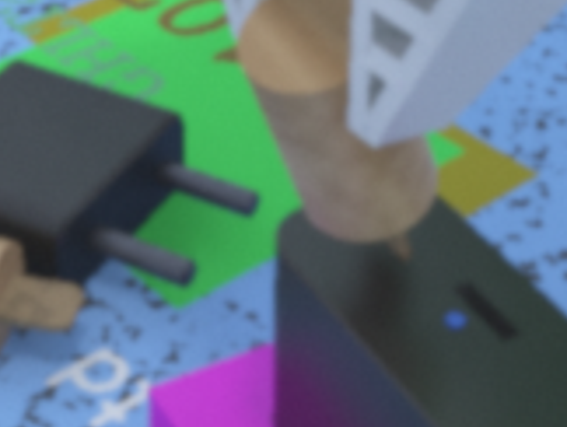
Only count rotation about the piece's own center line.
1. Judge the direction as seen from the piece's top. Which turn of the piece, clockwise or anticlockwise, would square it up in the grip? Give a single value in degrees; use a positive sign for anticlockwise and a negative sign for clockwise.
+8.4
